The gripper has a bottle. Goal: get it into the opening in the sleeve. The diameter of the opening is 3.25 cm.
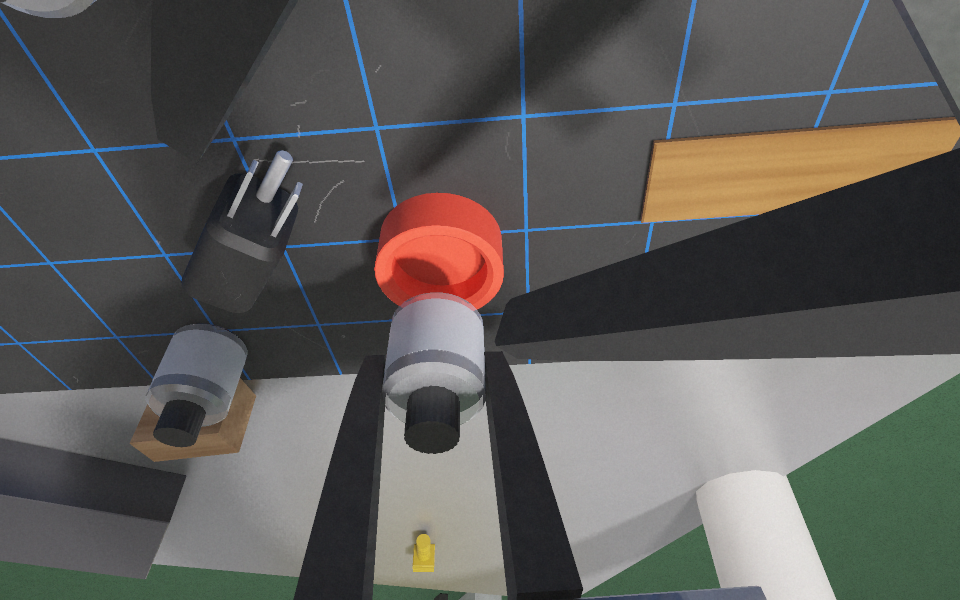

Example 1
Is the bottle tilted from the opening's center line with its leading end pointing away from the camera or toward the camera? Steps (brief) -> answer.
If it were straight, the bottle would be seen about 50° from end-on
It's seen about 43° from end-on
Its rear end leans 50 - 43 = 7° toward the camera, so its leading end points away from the camera
Answer: Away
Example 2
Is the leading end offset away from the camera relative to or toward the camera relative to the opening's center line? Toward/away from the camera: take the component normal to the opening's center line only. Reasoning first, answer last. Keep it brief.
Leading end at (437, 323), opening at (439, 276)
Gap along the axis ≈ 13.6 mm
Pushed straight in, it lands at (439, 293)
Its miss has a component of 17.2 px away from the camera
Scale that way ≈ 2.03 px/mm
Offset = 17.2 / 2.03 = 8.5 mm
Answer: Away
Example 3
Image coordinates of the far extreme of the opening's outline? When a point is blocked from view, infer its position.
(437, 307)
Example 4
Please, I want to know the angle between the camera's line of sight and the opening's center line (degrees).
45 degrees
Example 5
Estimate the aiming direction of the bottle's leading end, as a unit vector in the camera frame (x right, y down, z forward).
[-0.02, -0.66, 0.75]
